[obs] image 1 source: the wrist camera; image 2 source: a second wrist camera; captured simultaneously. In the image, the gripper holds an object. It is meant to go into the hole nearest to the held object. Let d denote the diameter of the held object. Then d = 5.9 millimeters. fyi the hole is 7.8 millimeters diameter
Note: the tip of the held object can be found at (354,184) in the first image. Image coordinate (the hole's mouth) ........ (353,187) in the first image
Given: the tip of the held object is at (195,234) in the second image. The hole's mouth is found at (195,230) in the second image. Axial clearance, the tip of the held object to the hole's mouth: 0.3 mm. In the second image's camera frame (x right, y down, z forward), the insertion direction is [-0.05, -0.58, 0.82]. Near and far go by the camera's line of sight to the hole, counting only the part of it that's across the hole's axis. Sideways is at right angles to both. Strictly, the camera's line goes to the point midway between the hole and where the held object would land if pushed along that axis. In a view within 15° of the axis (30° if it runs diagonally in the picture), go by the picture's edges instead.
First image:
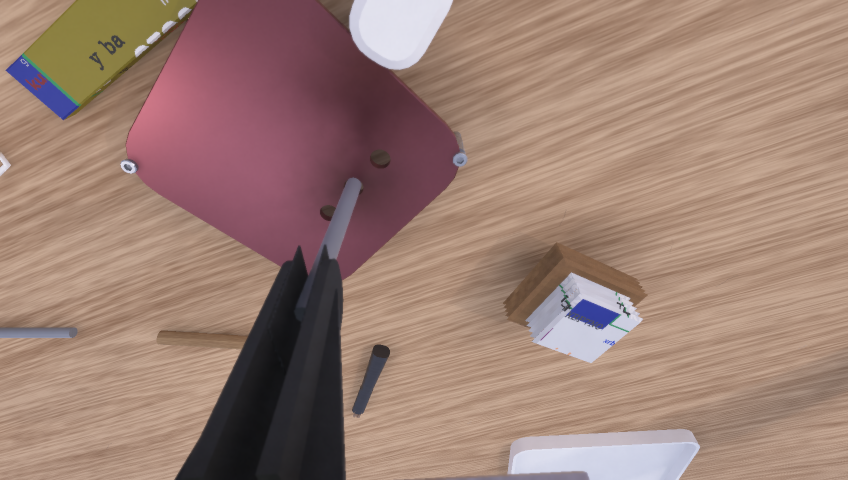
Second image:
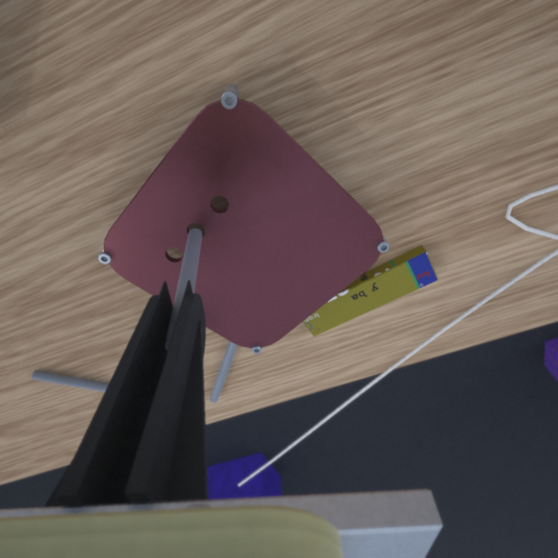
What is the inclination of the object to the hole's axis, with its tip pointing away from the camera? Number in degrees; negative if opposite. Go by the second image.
+2.5

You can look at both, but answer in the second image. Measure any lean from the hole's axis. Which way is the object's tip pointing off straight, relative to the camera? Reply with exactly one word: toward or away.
away

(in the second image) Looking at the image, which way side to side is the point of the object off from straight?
Left

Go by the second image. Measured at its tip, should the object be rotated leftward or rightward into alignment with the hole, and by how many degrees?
Rightward, 2.7°

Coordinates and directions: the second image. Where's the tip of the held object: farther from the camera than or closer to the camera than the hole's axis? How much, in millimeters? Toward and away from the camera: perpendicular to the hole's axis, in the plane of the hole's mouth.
2 mm farther
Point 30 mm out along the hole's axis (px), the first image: (342,230)
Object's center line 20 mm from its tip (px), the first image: (343,212)
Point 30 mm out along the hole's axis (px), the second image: (184,270)
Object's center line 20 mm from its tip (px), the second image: (191,258)
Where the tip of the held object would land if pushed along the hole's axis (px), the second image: (195,234)
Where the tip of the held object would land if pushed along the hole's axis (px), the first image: (354,183)
